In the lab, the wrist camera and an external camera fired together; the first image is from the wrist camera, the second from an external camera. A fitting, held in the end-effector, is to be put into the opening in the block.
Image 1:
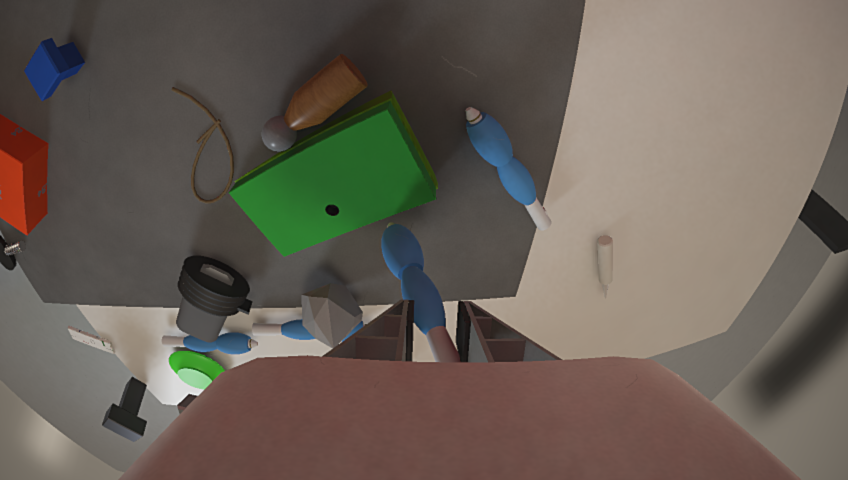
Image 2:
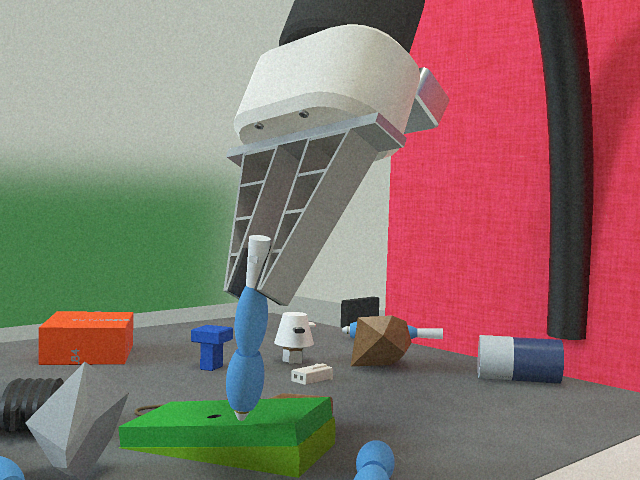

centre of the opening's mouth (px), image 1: [332, 210]
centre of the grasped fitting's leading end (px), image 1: [390, 224]
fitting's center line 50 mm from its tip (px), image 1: [420, 295]
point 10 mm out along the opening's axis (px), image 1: [328, 221]
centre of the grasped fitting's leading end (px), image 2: [241, 419]
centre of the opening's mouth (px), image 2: [214, 416]
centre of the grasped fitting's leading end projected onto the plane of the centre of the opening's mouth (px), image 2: [241, 425]
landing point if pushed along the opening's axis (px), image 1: [391, 220]
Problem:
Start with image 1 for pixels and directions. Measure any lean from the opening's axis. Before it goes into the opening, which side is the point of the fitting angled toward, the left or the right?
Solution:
It's angled toward the left.
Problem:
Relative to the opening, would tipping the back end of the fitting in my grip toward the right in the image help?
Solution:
No
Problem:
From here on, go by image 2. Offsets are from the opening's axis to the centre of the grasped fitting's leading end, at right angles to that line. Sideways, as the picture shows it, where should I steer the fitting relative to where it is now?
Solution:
Further left
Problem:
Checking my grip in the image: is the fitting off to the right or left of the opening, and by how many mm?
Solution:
Right, 13.4 mm
